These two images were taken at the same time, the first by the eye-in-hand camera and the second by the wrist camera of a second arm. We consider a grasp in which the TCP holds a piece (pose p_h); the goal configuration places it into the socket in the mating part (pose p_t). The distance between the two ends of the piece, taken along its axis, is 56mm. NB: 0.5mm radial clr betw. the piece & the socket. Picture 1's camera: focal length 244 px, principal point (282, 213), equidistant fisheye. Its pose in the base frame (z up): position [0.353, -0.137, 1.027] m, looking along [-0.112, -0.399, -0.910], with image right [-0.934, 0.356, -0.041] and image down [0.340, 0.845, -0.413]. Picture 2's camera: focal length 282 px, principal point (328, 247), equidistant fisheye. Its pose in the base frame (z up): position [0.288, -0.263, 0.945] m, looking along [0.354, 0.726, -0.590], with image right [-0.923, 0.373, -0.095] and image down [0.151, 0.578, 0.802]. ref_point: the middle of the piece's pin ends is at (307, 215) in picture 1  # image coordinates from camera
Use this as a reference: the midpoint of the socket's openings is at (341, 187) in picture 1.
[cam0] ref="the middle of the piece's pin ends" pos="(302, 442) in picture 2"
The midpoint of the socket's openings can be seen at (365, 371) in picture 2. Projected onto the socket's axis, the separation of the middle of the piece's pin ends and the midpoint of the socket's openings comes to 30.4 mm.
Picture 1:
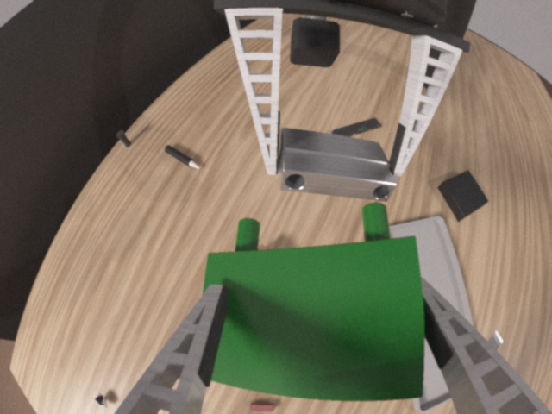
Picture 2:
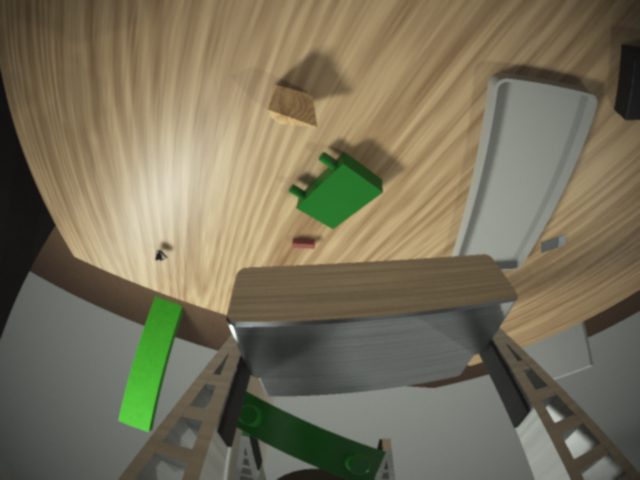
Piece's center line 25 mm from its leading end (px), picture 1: (306, 289)
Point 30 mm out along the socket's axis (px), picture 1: (352, 239)
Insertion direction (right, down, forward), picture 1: [0.00, -0.76, 0.65]
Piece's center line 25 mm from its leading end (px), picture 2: (305, 440)
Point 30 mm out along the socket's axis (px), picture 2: (357, 406)
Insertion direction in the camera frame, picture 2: [0.00, -0.80, -0.61]
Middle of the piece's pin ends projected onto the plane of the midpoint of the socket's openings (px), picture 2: (293, 417)
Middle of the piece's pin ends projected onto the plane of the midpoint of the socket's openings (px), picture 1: (302, 160)
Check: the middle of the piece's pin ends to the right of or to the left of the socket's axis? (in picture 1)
Left
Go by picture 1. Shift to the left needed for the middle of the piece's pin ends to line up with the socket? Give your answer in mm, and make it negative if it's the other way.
-14.9
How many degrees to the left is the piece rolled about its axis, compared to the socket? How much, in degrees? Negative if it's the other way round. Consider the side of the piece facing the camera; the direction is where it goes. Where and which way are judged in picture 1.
28
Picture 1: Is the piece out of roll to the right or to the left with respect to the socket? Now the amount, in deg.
28 degrees left
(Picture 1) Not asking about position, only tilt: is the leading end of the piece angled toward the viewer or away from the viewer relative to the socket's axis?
Toward
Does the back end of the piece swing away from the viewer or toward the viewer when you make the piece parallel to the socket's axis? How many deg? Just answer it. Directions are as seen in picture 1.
14 degrees toward
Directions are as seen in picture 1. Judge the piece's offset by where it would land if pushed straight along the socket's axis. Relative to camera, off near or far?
Near
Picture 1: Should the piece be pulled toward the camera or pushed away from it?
pushed
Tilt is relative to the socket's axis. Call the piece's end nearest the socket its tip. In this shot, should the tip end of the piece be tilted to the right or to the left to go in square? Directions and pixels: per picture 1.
It should be tilted to the left.
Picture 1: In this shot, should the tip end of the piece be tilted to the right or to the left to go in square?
It should be tilted to the left.
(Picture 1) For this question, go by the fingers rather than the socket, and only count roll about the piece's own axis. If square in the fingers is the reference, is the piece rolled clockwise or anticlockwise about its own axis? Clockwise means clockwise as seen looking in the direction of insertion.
Anticlockwise
